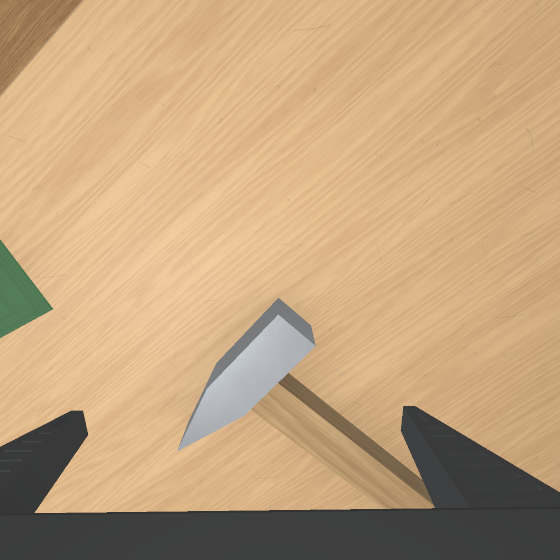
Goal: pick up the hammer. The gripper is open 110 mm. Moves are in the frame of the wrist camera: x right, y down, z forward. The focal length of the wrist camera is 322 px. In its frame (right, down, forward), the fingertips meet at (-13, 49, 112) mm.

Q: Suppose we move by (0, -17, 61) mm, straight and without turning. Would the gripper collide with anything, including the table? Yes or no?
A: No

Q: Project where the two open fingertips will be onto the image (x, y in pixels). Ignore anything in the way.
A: (153, 340) and (358, 337)

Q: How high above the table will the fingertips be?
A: 5 mm

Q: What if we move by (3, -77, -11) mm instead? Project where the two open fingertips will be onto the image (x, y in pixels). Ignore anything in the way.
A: (72, 193) and (423, 188)

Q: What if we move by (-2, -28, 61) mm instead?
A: (149, 321) and (355, 318)

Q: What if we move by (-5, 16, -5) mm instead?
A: (61, 477) and (392, 473)
